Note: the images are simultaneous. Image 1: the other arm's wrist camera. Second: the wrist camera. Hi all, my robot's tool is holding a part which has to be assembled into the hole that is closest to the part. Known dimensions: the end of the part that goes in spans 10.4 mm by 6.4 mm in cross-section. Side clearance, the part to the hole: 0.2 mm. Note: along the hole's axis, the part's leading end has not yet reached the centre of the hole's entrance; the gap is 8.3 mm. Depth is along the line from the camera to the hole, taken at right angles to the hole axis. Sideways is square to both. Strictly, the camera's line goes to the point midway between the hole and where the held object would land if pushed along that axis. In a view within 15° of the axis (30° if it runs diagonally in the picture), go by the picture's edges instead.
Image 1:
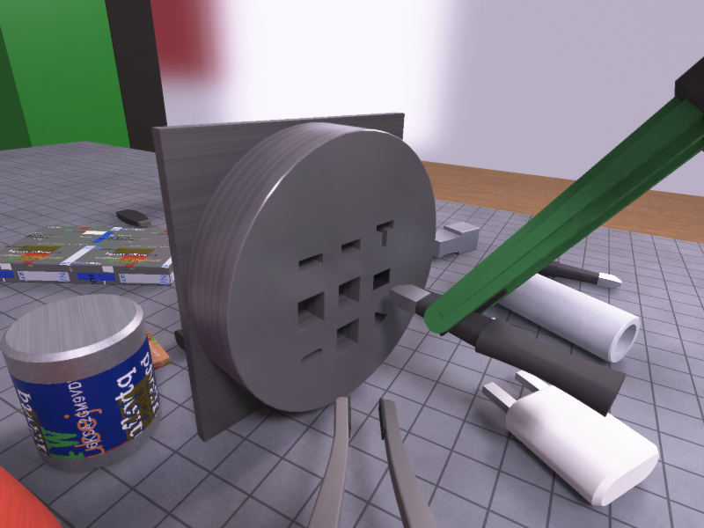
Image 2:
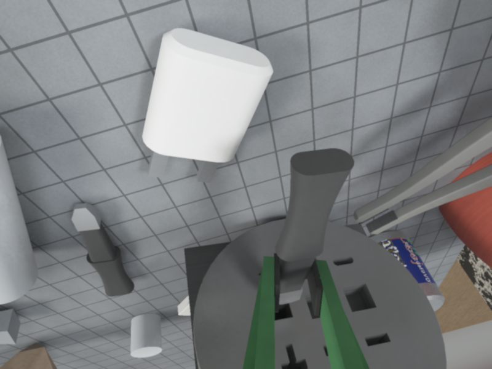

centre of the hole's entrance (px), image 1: (381, 279)
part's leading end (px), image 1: (393, 290)
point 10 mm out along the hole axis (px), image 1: (399, 286)
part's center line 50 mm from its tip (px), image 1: (502, 341)
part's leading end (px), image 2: (285, 300)
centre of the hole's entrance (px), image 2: (279, 311)
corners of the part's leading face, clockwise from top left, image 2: (279, 298), (289, 296), (291, 302), (281, 304)
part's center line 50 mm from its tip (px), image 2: (301, 238)
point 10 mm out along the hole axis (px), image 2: (282, 303)
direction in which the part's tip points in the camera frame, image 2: [-0.04, 0.69, 0.72]
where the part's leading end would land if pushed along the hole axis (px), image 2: (282, 307)
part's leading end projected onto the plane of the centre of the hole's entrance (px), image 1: (378, 283)
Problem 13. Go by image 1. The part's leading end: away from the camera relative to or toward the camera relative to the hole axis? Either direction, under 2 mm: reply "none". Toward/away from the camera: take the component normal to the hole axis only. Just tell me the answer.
none
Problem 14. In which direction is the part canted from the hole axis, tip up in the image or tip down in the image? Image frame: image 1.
up
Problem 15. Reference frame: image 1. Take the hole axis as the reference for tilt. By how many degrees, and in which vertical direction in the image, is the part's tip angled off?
1.5° up
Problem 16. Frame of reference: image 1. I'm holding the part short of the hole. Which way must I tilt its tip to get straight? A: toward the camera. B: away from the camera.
B
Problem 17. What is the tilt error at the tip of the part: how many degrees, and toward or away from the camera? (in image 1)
1.7° toward the camera
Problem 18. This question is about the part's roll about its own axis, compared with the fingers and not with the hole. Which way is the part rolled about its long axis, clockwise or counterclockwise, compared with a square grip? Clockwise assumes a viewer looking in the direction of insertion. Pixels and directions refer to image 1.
counterclockwise
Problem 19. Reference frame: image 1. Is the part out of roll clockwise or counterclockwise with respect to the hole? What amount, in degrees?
counterclockwise, 1.2°
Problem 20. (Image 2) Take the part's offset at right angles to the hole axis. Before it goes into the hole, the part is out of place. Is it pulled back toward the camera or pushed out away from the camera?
Pushed out
